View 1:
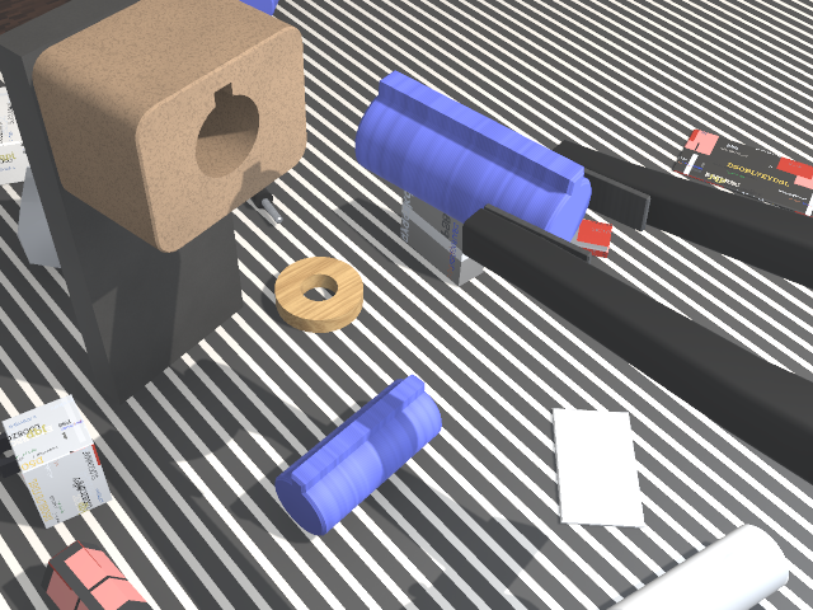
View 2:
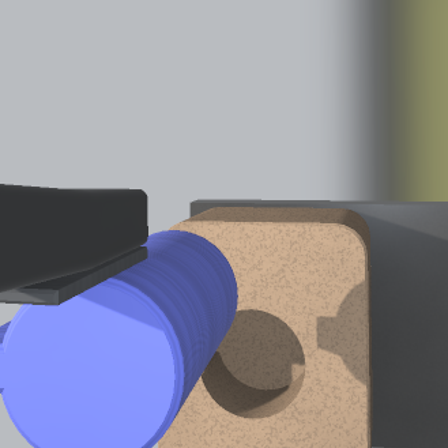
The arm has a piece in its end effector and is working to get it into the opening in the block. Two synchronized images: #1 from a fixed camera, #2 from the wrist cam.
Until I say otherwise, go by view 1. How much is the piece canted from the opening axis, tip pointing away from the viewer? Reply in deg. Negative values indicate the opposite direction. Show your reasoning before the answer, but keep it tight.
If it were straight, the piece would be seen about 61° from end-on
It's seen about 62° from end-on
Its tail end leans 62 - 61 = 1° away from the viewer, so its tip points toward the viewer
Answer: -1
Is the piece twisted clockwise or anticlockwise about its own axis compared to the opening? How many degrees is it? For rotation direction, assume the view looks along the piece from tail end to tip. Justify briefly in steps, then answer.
Across its tip, its midline runs from (378, 162) to (384, 83)
Matched to the opening, that would run from (378, 162) to (384, 83)
So it's rolled about 0°
Answer: 0 degrees
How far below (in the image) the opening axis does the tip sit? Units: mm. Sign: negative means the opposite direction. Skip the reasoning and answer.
-26.4
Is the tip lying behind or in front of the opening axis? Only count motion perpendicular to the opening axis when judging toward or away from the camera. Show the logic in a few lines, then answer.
View 1: tip at (381, 124), opening at (228, 137)
View 2: tip at (175, 293), opening at (251, 363)
Let g be the gap along the axis, d the offset away from view 1's camera, and s the offset downward in view 1
s ≈ -26.4 mm
In view 1 it looks 39.8 mm out along the axis: 0.8 g + 0.6 d + 0.03 s = 39.8
In view 2 it looks -4.1 mm out along the axis: 0.29 g - 0.92 d + 0.26 s = -4.1
Solving: g = 42.9 mm, d = 10.5 mm
Answer: behind
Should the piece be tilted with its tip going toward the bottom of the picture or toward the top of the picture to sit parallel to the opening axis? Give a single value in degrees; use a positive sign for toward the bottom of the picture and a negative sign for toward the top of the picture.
1
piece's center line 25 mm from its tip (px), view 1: (444, 159)
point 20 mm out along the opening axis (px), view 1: (273, 161)
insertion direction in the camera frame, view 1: [-0.79, -0.47, 0.39]
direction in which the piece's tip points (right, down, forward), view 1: [-0.79, -0.49, 0.36]
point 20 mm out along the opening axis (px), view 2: (239, 384)
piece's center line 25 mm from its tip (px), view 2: (151, 315)
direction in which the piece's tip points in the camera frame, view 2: [0.13, 0.07, 0.99]
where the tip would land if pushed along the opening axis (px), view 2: (211, 265)
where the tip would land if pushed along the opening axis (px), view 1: (280, 73)
